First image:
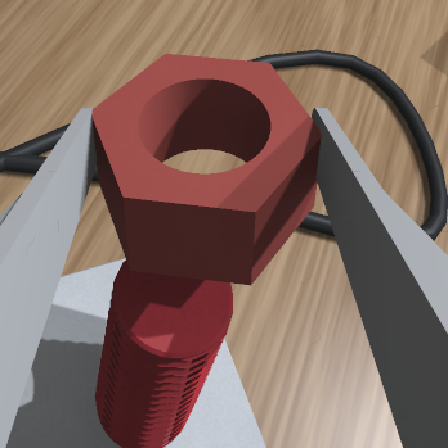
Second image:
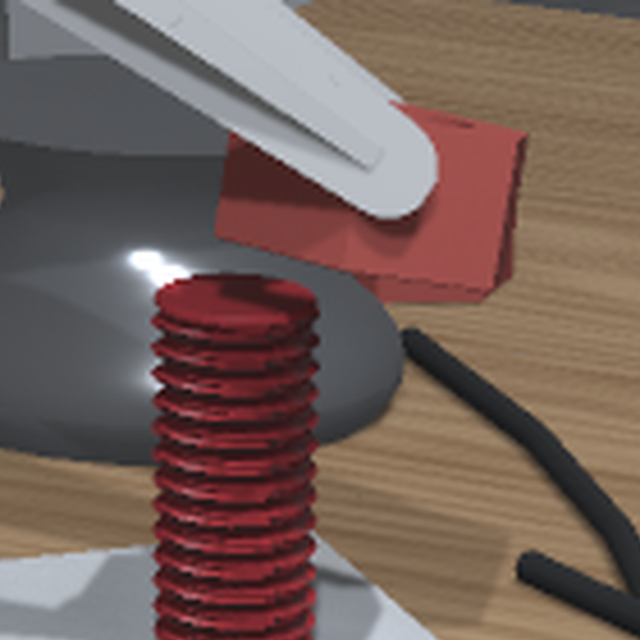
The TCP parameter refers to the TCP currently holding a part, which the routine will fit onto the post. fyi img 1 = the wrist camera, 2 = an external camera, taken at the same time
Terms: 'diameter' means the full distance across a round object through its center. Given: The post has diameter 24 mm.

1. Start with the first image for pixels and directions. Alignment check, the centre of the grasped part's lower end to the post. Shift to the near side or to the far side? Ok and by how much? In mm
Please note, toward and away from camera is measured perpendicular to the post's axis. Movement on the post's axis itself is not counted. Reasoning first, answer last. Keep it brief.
The first image: lower end at (204, 194), post at (174, 292)
The second image: lower end at (362, 258), post at (236, 294)
Let g be the gap along the axis, d the offset away from the first image's camera, and s the offset to the right in the first image
s ≈ 0.1 mm
In the first image it looks 19.2 mm out along the axis: 0.43 g + 0.9 d = 19.2
In the second image it looks 5.4 mm out along the axis: 0.96 g - 0.07 d - 0.26 s = 5.4
Solving: g = 7.0 mm, d = 18.0 mm
Answer: 18.0 mm to the near side

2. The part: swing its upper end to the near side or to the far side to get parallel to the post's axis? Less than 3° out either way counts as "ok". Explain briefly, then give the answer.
Lower end at (204, 194)
20 mm back along its center line: (204, 124)
If it were straight, that would be at (221, 136)
The difference has a component of 8.4 px to the far side
At about 4.29 px/mm, that's 8.4 / 4.29 = 2.0 mm
Its upper end leans asin(2.0 / 20) = 6° that way, so its lower end points to the near side
Answer: Near side
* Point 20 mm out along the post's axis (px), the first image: (190, 241)
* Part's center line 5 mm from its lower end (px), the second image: (368, 222)
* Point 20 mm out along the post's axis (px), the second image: (237, 151)
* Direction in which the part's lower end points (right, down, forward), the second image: [-0.19, 0.93, 0.30]
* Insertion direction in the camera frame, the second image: [-0.06, 0.88, 0.47]
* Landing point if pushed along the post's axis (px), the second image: (361, 307)
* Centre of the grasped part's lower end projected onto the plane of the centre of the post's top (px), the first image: (199, 212)

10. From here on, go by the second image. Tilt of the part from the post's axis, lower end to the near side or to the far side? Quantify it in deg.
9° to the near side

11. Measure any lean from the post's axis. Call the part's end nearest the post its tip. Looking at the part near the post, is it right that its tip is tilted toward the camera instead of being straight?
Yes

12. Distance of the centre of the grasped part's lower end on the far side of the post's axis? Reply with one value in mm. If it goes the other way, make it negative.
-4.5

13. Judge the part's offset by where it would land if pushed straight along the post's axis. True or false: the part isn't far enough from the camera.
True
